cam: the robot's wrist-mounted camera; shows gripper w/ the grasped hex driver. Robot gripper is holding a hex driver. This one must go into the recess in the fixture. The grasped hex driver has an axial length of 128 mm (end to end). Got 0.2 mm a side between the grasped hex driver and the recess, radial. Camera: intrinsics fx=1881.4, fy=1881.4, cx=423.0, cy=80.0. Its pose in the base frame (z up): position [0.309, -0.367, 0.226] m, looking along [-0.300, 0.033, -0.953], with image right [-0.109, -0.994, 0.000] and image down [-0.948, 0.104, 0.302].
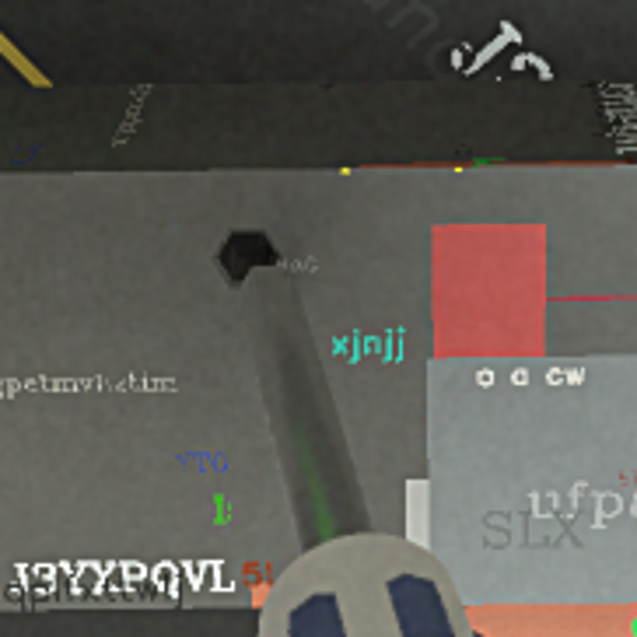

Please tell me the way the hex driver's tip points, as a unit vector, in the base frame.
[0.02, 0.19, -0.98]
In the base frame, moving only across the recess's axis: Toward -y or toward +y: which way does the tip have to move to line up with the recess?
+y
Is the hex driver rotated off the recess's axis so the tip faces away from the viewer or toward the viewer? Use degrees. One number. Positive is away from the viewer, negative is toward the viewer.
3
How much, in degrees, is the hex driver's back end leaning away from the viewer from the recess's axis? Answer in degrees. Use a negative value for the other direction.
-3
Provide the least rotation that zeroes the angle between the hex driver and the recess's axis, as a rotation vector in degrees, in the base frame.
[-11, 1, 0]
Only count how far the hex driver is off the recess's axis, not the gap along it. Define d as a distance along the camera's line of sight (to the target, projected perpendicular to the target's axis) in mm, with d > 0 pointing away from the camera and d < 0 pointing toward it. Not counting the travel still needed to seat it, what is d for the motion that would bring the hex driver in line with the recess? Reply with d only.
-2.0
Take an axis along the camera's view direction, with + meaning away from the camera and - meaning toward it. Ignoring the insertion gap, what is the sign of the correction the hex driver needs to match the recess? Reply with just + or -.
-
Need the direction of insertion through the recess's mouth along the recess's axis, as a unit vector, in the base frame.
[0.00, 0.00, -1.00]
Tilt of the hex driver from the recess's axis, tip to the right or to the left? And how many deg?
left, 11°
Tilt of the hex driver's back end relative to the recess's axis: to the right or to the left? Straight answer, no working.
right
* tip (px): x=266, y=288
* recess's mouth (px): x=247, y=259
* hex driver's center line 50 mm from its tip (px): x=330, y=517
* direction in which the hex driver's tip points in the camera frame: [-0.19, -0.29, 0.94]
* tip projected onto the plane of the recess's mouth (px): x=268, y=280
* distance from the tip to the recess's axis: 3.4 mm
